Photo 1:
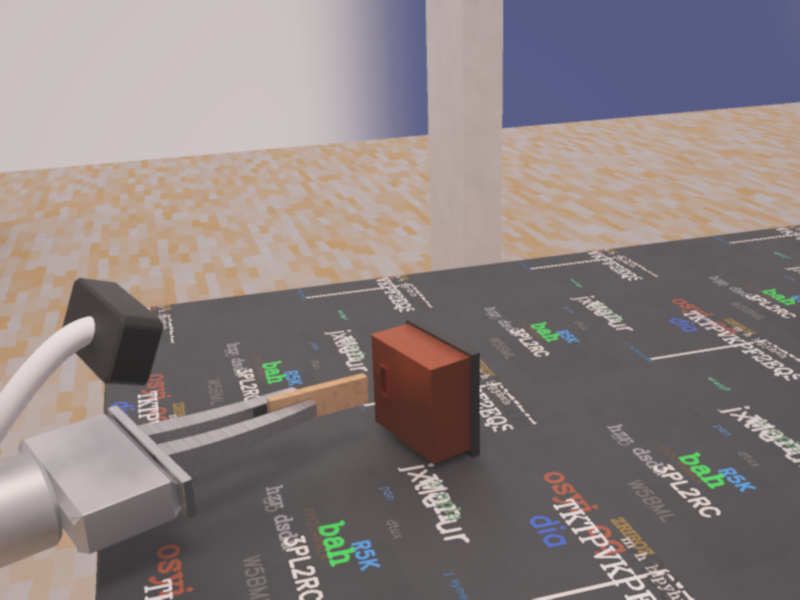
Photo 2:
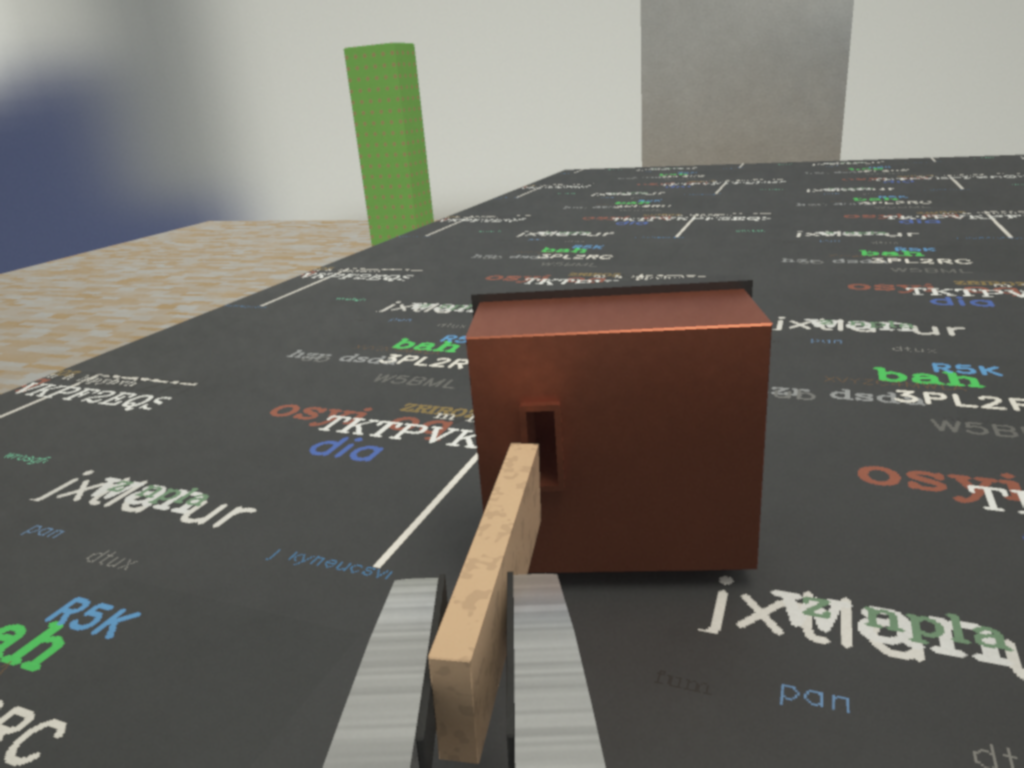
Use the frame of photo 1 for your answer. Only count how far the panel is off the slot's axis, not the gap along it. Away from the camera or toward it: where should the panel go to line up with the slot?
Toward it
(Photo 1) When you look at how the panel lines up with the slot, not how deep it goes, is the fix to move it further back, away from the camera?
No
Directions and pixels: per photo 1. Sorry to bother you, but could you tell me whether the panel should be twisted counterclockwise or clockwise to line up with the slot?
Counterclockwise
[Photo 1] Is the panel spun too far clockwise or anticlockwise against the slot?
clockwise
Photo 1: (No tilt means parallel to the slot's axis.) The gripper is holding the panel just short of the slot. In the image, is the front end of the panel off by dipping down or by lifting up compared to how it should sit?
down
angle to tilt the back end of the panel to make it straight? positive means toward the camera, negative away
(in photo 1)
+5°
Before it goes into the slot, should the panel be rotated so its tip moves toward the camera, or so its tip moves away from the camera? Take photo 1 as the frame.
It should be rotated so its tip moves away from the camera.
